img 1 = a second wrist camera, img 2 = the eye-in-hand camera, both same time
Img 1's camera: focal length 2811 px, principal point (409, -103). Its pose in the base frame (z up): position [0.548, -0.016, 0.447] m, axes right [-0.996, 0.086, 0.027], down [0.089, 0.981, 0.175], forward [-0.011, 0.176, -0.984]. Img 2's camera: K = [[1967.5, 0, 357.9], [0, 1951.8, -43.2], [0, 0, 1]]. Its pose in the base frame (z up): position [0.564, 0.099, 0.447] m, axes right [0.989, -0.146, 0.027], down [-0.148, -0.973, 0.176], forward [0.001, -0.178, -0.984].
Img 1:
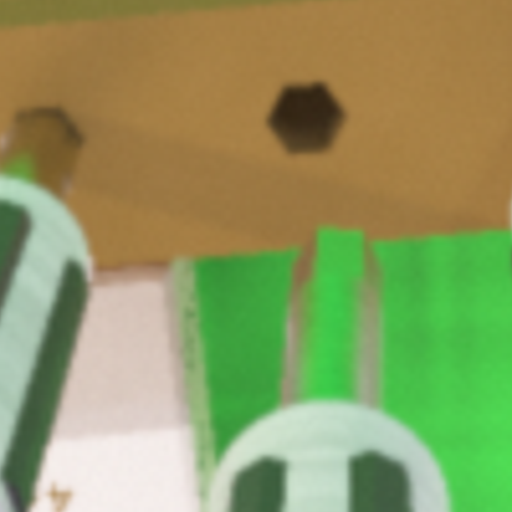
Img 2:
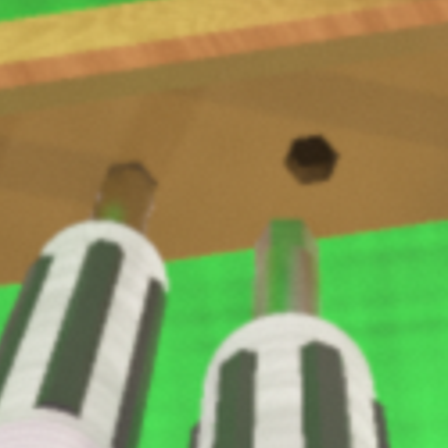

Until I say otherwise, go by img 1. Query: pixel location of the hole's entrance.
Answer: (306, 118)
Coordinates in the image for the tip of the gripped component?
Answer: (337, 264)
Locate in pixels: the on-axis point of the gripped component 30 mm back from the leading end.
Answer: (331, 444)
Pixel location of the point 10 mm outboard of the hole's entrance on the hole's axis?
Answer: (305, 152)
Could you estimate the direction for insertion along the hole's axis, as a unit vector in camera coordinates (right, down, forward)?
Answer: [-0.03, -0.17, 0.98]
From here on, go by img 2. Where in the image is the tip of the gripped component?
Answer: (286, 243)
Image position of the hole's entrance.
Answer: (311, 159)
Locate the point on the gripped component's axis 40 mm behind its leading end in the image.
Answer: (288, 397)
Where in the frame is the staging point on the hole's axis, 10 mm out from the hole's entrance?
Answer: (311, 185)
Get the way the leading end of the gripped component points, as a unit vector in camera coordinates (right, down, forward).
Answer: [-0.04, -0.14, 0.99]
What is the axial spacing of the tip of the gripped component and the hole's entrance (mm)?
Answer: 33.2 mm
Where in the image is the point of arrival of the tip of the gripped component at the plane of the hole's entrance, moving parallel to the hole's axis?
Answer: (289, 149)
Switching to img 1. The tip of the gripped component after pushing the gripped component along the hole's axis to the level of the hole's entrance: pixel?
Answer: (337, 135)
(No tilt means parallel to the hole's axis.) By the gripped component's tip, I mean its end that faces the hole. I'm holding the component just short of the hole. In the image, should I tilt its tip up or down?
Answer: Down
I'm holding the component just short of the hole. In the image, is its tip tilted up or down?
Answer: Up
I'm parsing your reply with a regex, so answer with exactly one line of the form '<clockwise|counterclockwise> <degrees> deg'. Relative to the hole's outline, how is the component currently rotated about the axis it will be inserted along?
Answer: clockwise 9 deg
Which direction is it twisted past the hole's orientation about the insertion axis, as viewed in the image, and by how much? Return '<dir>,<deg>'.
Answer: clockwise,9
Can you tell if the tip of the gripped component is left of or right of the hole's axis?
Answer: right
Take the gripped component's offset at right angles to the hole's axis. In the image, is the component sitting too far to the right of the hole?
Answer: Yes
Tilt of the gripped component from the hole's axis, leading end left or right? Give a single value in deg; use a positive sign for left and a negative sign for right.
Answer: -1
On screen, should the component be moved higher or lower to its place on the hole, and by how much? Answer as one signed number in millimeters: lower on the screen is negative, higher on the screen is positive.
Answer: +1.4 mm
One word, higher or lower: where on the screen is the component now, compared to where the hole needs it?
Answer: lower
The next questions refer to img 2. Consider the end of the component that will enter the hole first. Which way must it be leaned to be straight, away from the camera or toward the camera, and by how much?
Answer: Toward the camera, 2°
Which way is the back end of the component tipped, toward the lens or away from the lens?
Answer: Toward the lens
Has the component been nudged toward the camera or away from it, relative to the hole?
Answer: Toward it
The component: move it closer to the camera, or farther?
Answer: Farther
